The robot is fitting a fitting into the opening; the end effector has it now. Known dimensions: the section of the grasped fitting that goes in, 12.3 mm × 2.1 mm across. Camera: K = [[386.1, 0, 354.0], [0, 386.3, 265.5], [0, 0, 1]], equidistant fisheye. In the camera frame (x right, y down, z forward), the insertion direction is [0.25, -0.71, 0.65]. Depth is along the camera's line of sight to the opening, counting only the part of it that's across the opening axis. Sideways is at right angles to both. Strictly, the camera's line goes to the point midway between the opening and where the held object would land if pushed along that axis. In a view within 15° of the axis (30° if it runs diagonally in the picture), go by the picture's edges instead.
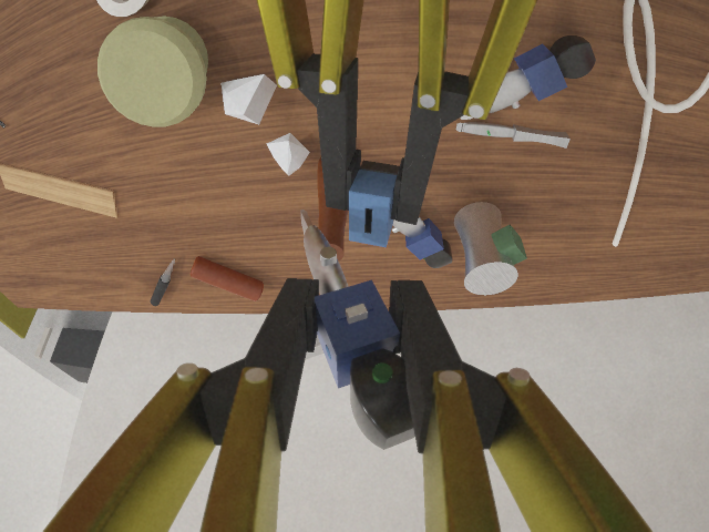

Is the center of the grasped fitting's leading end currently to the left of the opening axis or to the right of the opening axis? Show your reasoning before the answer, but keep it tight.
Leading end at [302, 216], opening at [368, 221]
Gap along the axis ≈ 3.9 mm
Pushed straight in, it lands at [305, 210]
Its miss has a component of 61.6 px to the left
Scale that way ≈ 2.45 px/mm
Offset = 61.6 / 2.45 = 25.1 mm
Answer: Left

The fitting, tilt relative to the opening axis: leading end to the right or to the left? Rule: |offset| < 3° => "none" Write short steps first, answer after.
Leading end at [302, 216]
50 mm back along its center line: [344, 312]
If it were straight, that would be at [251, 313]
The difference has a component of 85.3 px to the right
At about 3.06 px/mm, that's 85.3 / 3.06 = 27.9 mm
Its rear end leans asin(27.9 / 50) = 34° that way, so its leading end points to the left
Answer: Left

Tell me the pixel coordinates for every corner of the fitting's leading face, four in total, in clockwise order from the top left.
[300, 210], [303, 209], [304, 222], [301, 223]

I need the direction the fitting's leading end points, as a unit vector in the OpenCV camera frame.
[-0.36, -0.71, 0.61]
